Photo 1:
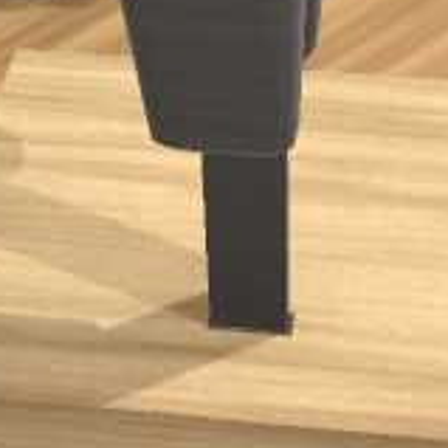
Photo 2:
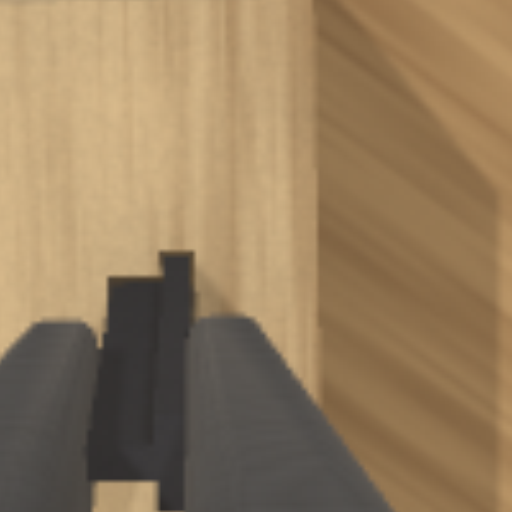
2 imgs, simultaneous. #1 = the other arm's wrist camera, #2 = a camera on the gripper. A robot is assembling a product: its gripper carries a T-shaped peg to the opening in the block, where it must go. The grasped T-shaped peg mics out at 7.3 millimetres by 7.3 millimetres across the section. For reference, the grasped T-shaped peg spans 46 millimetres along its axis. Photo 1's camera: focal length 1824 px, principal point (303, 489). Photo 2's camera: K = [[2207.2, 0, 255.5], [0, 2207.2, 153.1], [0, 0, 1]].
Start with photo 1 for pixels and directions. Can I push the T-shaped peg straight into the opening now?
Yes. It's lined up and straight, so push it straight in.
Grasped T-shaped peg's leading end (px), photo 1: (253, 301)
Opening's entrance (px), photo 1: (254, 303)
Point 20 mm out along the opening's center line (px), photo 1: (248, 137)
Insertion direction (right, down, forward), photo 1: [0.01, 0.65, 0.76]
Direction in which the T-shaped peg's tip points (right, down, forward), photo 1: [0.00, 0.65, 0.76]
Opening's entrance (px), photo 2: (151, 294)
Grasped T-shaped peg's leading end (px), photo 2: (151, 295)
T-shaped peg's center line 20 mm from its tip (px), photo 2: (146, 358)
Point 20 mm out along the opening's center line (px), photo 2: (146, 358)
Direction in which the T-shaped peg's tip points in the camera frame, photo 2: [-0.02, -0.20, 0.98]
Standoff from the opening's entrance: 0.2 mm
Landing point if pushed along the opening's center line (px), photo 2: (151, 295)
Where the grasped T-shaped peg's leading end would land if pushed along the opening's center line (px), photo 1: (253, 303)
